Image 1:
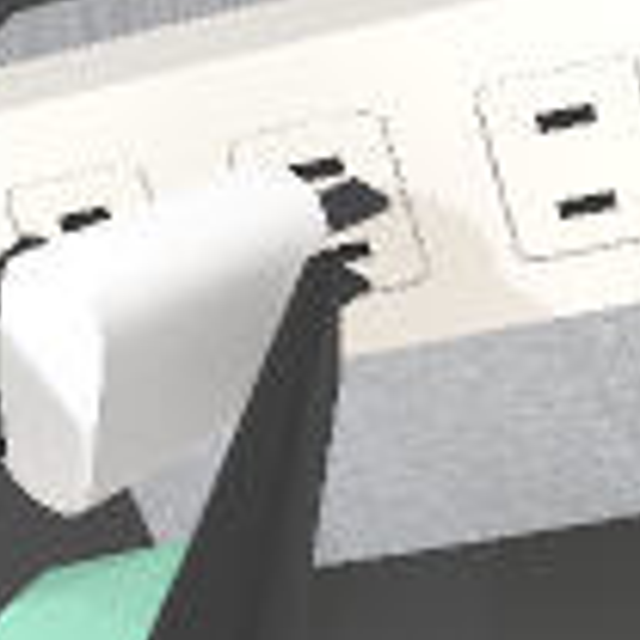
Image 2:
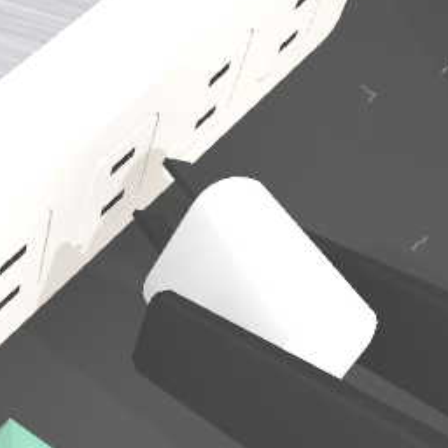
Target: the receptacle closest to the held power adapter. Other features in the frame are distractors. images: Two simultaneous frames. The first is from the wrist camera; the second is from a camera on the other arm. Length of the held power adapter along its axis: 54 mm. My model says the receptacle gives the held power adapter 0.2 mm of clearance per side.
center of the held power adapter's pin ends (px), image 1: (364, 233)
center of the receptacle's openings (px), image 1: (329, 212)
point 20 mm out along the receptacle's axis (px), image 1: (307, 288)
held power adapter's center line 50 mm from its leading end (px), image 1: (65, 379)
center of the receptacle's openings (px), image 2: (117, 182)
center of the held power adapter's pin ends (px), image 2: (160, 187)
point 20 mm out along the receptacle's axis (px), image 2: (202, 237)
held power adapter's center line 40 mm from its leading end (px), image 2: (262, 323)
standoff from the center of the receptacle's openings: 6.6 mm
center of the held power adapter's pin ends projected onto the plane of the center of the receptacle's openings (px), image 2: (133, 170)
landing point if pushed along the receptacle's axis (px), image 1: (370, 210)
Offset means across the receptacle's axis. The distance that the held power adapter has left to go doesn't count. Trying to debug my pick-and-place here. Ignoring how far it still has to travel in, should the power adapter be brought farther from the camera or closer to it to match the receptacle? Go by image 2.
Closer
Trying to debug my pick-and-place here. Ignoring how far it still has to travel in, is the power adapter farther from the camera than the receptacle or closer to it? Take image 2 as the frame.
Farther
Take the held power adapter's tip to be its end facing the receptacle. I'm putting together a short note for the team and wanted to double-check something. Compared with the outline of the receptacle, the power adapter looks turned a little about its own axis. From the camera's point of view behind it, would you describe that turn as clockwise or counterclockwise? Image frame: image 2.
Clockwise
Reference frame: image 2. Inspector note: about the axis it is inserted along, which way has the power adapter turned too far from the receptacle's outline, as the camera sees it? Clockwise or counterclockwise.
clockwise
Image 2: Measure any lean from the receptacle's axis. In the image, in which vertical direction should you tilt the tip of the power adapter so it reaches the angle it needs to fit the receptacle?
Down
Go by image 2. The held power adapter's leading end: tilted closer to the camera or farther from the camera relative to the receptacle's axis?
farther
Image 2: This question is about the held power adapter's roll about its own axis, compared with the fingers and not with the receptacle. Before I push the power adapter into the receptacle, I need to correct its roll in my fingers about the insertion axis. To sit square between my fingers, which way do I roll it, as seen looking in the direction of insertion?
Counterclockwise
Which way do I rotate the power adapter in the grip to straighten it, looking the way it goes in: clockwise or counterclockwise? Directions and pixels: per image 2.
counterclockwise
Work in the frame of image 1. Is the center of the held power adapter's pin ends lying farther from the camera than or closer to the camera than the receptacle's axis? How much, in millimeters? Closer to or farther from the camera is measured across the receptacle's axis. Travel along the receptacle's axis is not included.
closer, 1.9 mm
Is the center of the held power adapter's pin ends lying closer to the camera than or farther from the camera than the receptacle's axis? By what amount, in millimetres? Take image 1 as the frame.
closer, 1.9 mm
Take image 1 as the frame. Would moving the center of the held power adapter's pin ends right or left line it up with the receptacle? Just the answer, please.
left
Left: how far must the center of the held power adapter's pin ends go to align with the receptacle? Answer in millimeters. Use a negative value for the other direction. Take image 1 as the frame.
5.1
